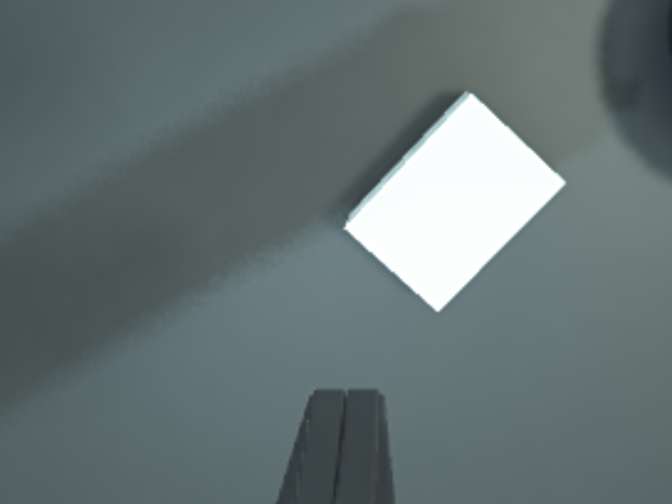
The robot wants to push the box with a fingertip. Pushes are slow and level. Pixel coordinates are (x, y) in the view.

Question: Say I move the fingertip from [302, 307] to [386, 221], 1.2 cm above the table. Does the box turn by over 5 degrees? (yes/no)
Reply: yes
